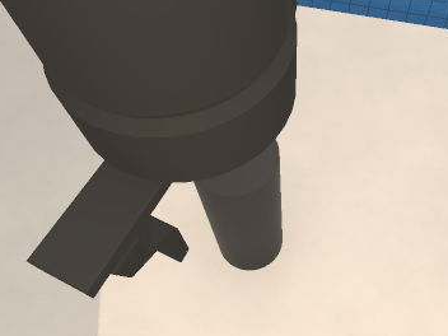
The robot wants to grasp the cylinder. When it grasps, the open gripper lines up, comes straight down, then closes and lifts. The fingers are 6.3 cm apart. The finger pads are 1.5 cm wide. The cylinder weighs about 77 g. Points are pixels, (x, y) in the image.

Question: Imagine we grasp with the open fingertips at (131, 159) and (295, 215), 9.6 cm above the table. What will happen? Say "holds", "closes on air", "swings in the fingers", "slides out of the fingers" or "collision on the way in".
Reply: closes on air
